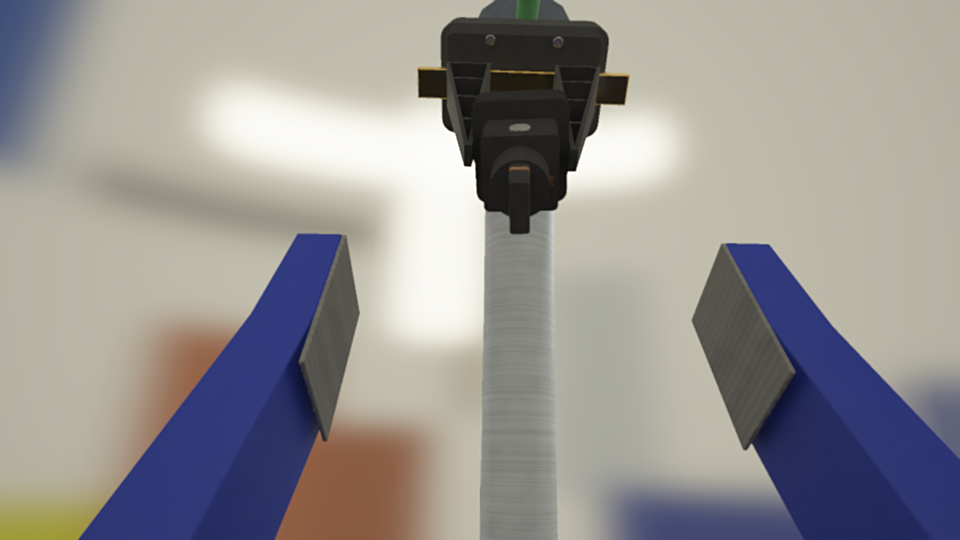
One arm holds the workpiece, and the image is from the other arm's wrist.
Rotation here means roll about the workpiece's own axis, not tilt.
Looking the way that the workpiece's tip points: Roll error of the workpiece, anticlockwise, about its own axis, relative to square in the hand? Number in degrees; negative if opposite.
-4
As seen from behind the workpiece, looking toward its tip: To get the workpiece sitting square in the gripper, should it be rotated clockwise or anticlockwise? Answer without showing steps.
Anticlockwise
